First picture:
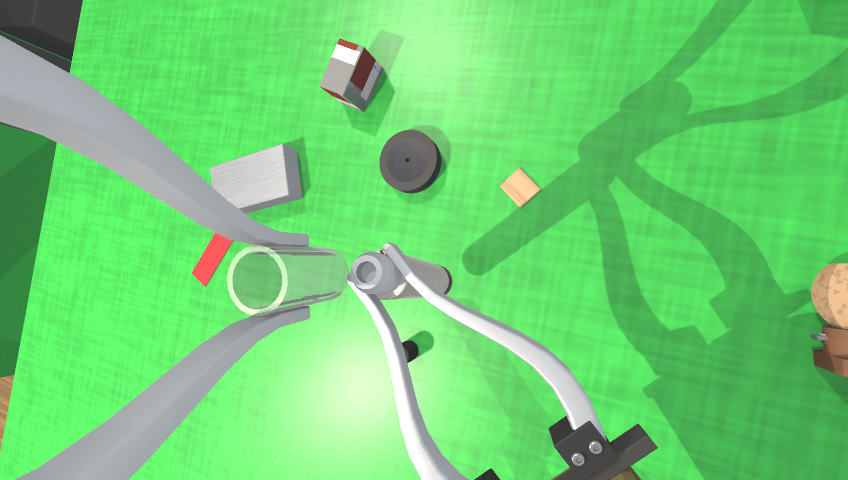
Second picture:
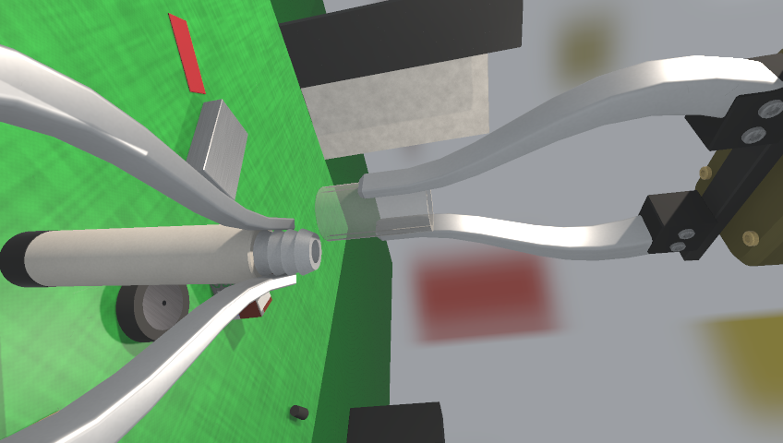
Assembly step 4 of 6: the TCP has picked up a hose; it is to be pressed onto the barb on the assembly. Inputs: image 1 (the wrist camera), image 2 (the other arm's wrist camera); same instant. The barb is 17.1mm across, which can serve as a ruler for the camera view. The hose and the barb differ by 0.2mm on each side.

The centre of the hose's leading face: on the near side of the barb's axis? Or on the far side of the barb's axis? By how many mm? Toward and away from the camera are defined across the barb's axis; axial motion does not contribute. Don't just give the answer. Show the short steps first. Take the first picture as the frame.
The first picture: leading end at [325, 273], barb at [366, 272]
The second picture: leading end at [326, 214], barb at [315, 251]
Let g be the gap along the axis, d the offset away from the first picture's camera, and s the offset downward in the first picture
s ≈ 2.6 mm
In the first picture it looks 15.9 mm out along the axis: 0.4 g + 0.92 d - 0.02 s = 15.9
In the second picture it looks 4.1 mm out along the axis: 0.94 g + 0.22 d - 0.25 s = 4.1
Solving: g = 1.1 mm, d = 16.9 mm
Answer: 16.9 mm to the far side
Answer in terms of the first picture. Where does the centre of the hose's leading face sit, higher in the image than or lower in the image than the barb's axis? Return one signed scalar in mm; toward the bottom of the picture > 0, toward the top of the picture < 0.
2.6
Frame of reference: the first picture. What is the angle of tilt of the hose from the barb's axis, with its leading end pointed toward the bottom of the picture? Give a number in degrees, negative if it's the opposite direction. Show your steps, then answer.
Leading end at [325, 273]
30 mm back along its center line: [279, 278]
If it were straight, that would be at [279, 269]
The difference has a component of 8.9 px toward the bottom of the picture
At about 3.08 px/mm, that's 8.9 / 3.08 = 2.9 mm
Its rear end leans asin(2.9 / 30) = 6° that way, so its leading end points toward the top of the picture
Answer: -6
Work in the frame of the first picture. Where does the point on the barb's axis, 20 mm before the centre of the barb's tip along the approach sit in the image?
[342, 268]
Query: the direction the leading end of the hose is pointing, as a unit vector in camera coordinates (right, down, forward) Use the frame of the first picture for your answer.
[0.26, 0.02, 0.97]
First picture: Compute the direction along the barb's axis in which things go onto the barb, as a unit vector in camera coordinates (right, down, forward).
[0.25, 0.12, 0.96]
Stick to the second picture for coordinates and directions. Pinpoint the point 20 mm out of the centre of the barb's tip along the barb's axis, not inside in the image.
[369, 249]
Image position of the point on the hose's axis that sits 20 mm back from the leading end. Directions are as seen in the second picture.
[375, 208]
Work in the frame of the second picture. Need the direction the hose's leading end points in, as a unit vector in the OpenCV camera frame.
[-0.98, 0.10, 0.20]
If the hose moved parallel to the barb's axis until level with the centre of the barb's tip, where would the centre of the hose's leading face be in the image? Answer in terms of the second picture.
[323, 214]
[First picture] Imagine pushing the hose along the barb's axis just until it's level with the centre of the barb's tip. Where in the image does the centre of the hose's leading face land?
[326, 274]
